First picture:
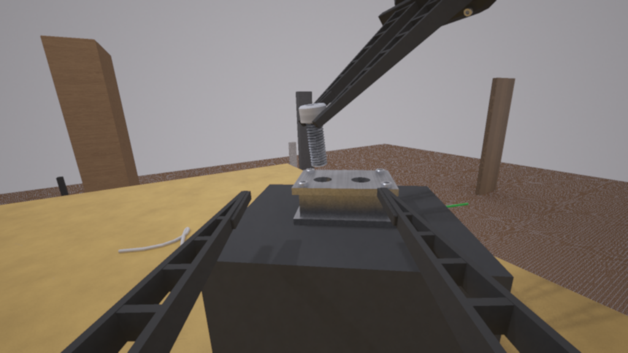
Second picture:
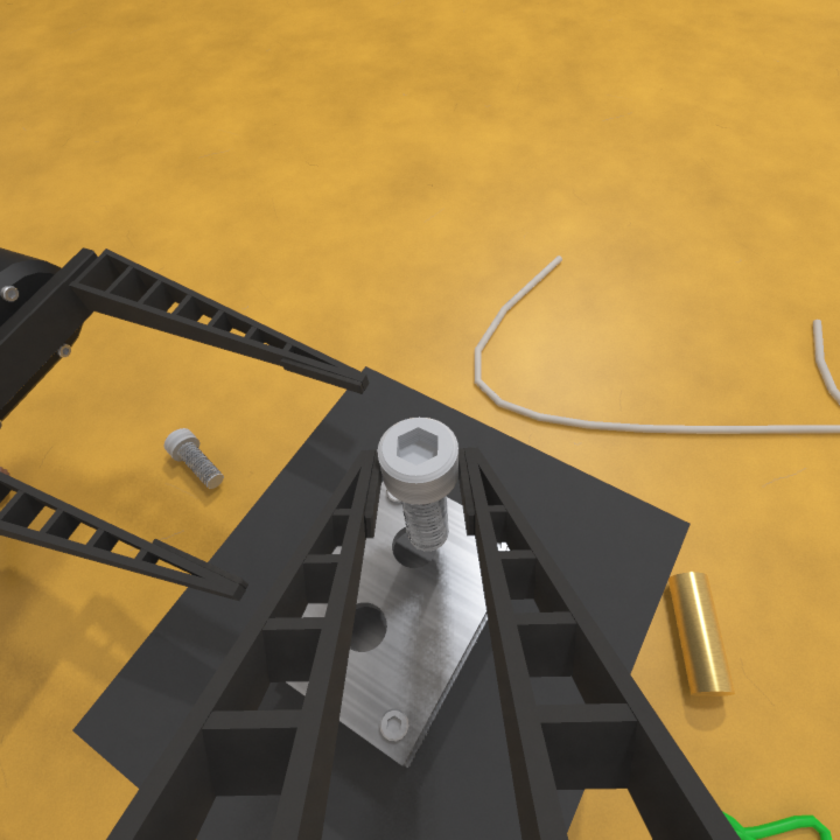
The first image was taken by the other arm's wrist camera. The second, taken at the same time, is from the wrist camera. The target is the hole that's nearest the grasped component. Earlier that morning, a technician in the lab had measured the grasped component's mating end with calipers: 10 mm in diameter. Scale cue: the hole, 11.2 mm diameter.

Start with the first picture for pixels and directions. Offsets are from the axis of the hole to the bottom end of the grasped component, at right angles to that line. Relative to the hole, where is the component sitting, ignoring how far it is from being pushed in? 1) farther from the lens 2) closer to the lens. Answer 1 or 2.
1
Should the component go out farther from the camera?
No
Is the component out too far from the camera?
Yes
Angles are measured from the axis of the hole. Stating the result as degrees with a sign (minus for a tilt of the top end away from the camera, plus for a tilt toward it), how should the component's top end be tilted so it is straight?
-4°
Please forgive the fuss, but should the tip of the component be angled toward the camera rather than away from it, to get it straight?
Yes
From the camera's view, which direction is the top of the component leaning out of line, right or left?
Left
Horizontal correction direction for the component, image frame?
right
